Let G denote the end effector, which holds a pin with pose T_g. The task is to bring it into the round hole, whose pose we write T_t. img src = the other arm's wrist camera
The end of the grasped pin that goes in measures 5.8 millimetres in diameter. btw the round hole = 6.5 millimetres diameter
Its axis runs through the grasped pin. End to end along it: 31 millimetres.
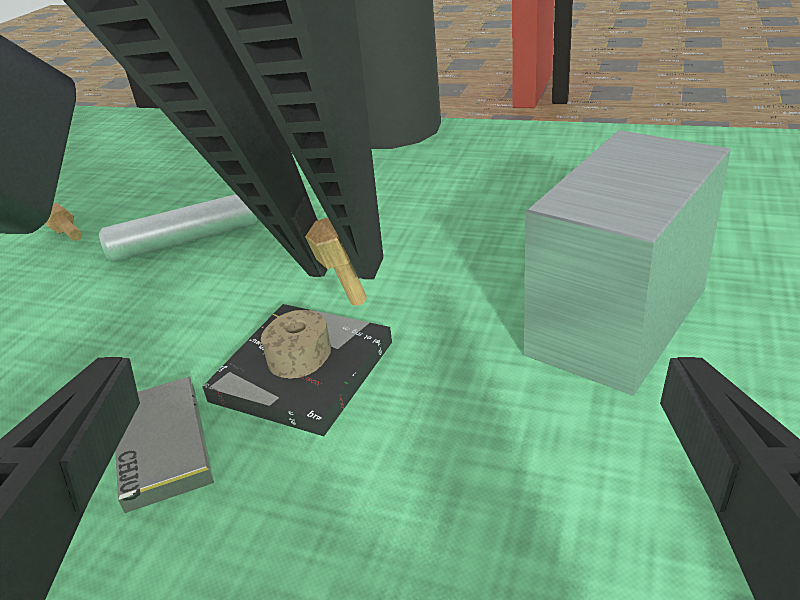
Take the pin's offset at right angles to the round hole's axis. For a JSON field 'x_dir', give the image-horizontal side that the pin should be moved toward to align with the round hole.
left

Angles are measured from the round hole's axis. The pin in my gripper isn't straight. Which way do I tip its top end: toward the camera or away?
Away from the camera.

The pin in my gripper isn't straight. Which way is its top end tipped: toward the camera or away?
Toward the camera.

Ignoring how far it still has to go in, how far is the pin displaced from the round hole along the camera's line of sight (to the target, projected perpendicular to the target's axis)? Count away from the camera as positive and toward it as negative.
-5.8 mm

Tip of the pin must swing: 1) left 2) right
1
